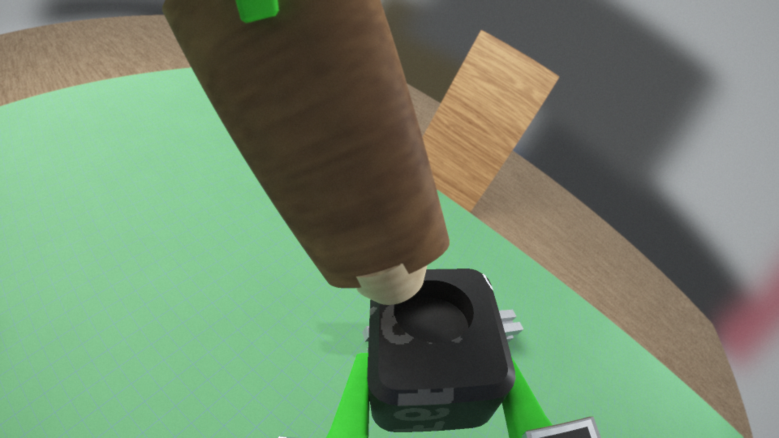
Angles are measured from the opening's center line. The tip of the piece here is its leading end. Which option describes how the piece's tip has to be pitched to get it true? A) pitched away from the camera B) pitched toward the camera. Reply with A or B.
A
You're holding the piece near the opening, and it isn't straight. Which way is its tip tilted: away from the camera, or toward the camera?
toward
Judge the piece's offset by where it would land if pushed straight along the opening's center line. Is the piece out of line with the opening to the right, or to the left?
left
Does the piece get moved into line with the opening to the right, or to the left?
right
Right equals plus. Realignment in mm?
9 mm
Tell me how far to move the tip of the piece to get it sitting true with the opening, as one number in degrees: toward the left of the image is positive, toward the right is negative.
22°
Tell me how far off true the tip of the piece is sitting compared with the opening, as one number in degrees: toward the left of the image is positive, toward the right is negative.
-22°
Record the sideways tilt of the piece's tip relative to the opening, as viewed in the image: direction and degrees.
Right, 22°
